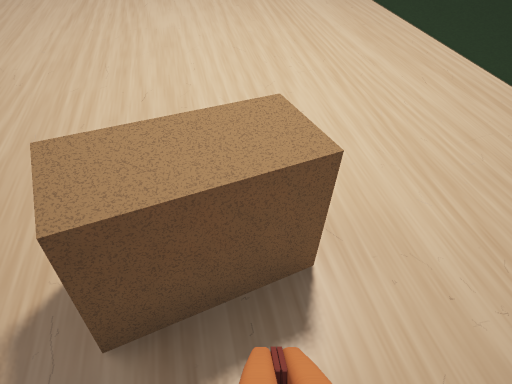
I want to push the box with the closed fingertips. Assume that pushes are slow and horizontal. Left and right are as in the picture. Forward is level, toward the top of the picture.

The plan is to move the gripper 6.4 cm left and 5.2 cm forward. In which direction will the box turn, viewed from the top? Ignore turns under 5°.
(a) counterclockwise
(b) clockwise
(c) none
b

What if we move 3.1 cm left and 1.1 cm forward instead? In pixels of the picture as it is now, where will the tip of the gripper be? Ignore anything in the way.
[189, 321]

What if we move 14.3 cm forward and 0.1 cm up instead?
[266, 125]

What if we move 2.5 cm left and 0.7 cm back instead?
[200, 373]

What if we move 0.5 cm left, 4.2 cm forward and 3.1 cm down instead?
[256, 294]

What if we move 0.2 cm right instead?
[281, 354]

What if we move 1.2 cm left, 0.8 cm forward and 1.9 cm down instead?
[241, 354]

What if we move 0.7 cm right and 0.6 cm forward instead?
[293, 338]
